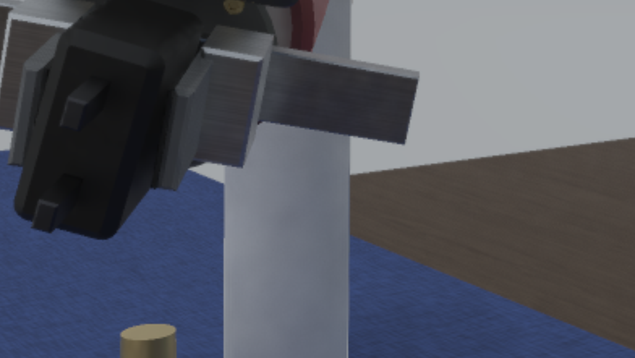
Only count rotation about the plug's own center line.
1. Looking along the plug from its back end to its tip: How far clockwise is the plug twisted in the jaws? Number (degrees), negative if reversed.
-6

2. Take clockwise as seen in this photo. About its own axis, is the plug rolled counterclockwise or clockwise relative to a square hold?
clockwise
